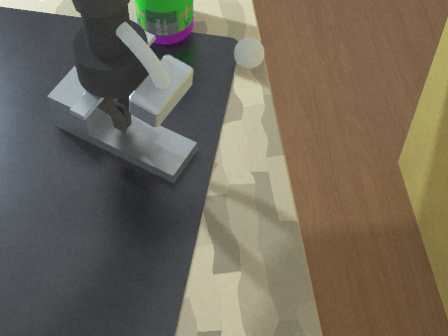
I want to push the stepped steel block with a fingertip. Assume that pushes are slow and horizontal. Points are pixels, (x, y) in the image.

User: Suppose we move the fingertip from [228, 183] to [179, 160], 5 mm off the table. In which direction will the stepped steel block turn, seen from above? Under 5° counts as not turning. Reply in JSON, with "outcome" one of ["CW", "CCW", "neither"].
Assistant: {"outcome": "neither"}

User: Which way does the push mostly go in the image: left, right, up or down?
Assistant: left
